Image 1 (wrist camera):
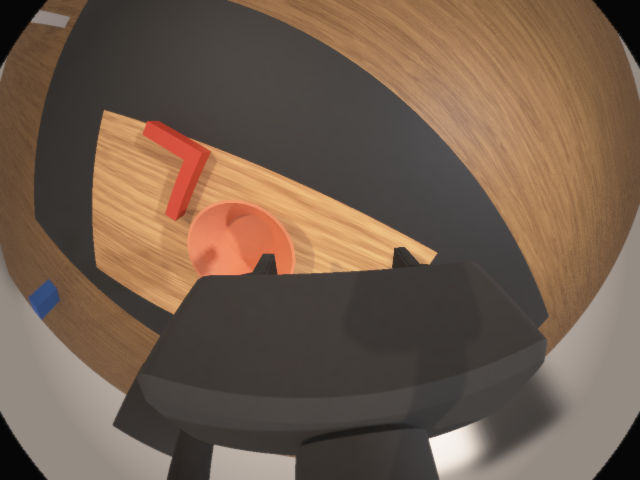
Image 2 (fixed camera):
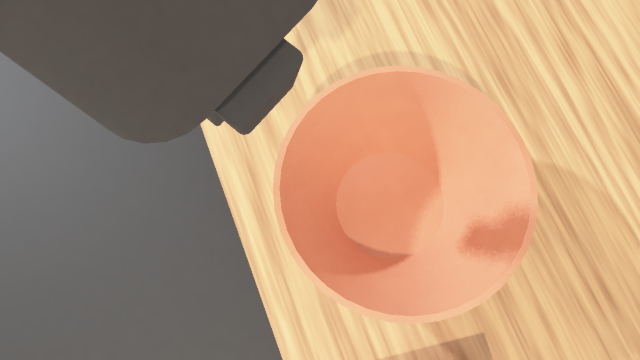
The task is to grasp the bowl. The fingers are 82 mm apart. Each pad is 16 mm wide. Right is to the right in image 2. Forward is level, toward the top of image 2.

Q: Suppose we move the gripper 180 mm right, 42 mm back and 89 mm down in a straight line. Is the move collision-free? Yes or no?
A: Yes
